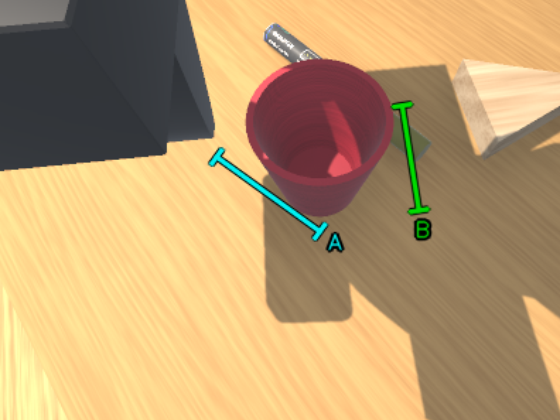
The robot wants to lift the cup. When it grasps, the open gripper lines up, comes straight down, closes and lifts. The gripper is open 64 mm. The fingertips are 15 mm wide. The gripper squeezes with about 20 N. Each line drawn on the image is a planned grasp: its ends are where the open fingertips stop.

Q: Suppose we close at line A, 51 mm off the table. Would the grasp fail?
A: Yes
